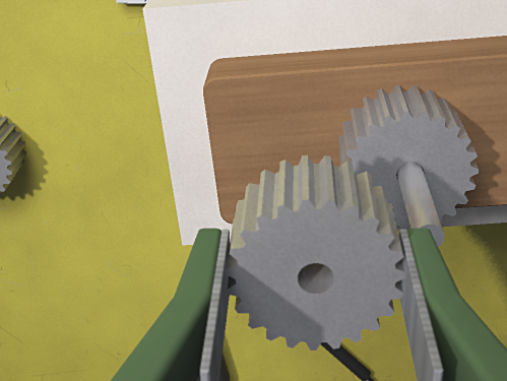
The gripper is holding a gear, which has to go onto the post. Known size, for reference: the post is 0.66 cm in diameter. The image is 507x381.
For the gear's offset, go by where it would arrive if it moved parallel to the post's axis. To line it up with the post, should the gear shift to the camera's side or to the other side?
the other side

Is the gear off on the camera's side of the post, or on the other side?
the camera's side

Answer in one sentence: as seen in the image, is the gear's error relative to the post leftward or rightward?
Its error is leftward.

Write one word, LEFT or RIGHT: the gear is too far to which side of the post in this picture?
LEFT

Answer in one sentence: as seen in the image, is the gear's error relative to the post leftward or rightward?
Its error is leftward.
